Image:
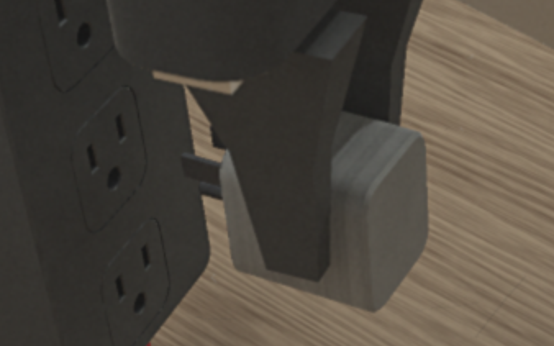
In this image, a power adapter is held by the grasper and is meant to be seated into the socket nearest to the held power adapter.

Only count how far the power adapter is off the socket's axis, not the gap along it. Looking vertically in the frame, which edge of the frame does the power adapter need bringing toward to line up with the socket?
The bottom edge

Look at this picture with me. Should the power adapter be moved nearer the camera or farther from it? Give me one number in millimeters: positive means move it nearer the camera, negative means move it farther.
+4.0 mm

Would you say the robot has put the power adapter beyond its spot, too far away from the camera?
Yes

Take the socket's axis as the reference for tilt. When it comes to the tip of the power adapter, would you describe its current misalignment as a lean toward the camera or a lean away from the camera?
Away

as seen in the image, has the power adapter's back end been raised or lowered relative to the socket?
it's been lowered.
